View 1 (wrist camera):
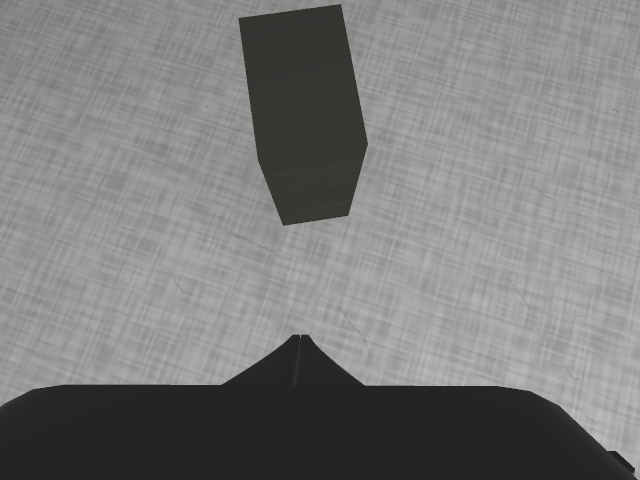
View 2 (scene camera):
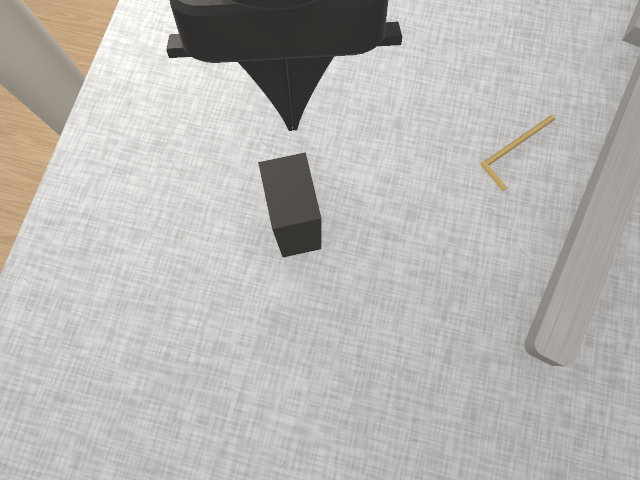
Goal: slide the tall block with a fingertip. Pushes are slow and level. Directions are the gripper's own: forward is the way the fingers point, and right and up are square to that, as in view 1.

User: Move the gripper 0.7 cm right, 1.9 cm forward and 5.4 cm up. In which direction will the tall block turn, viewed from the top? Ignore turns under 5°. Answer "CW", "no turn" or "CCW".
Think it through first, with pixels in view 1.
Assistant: The push goes from [300, 358] to [322, 196].
In view 1, it goes mostly up.
The center of mass is at [305, 139]. Projected to the push's height, it's at [307, 165].
The push's line passes right of the center of mass.
Pushing up, right of the center of mass, turns it counterclockwise.
Answer: CCW
